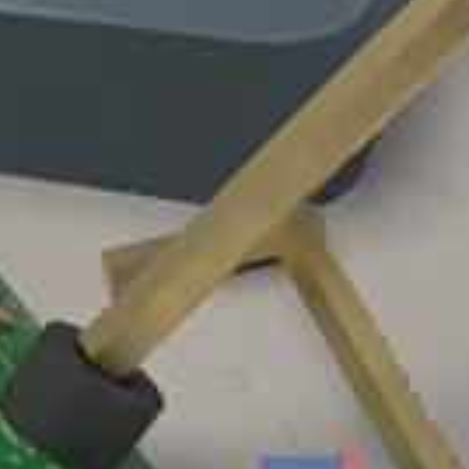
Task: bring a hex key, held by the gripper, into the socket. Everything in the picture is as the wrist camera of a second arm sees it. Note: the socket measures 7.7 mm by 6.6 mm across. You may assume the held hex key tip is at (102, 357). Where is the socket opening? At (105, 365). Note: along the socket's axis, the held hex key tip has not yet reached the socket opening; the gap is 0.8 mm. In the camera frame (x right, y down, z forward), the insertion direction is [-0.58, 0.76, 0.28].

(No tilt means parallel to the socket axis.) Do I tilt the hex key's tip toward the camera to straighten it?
Yes.
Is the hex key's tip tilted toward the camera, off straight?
No.
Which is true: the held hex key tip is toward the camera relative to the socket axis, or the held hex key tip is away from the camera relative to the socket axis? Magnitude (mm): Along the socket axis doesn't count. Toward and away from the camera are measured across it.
toward, 1.0 mm
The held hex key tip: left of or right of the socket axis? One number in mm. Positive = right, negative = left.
-0.8
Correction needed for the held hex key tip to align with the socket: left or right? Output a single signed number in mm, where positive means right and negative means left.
0.8
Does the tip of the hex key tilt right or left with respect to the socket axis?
left
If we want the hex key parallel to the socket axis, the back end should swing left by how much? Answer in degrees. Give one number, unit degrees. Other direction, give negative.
8.4
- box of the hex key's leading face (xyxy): [81, 336, 123, 377]
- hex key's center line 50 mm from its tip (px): (444, 17)
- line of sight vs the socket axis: 73.6°
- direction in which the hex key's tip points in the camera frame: [-0.67, 0.63, 0.40]
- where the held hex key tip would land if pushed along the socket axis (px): (98, 362)
